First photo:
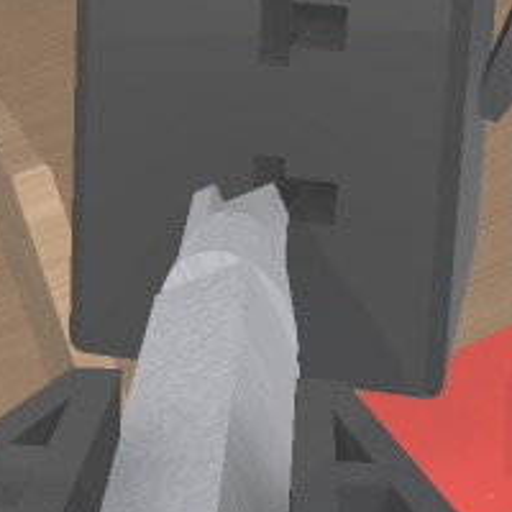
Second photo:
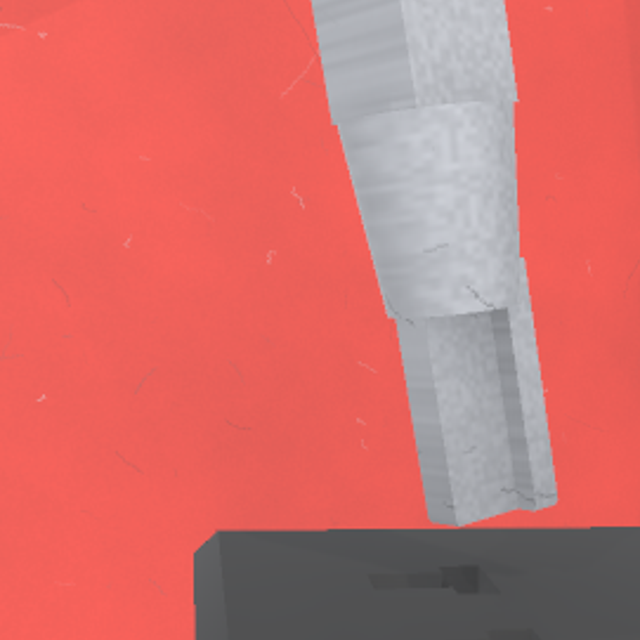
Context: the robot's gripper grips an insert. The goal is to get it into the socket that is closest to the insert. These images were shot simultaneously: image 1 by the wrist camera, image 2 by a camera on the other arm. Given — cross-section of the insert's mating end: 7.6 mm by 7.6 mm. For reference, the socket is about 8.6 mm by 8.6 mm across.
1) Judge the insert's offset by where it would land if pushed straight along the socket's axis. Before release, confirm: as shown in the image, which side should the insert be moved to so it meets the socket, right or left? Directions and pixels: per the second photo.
Left
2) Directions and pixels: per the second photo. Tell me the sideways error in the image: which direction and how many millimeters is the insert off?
Right, 3.8 mm
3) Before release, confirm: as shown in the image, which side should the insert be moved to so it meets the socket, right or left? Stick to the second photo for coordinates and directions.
Left
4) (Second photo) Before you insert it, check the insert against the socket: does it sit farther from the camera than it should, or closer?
Farther
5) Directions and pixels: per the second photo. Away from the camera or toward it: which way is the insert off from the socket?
away
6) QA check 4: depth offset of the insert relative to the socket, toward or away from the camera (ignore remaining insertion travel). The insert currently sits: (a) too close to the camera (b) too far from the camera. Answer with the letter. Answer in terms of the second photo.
b
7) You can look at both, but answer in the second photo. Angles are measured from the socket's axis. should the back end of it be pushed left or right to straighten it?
right
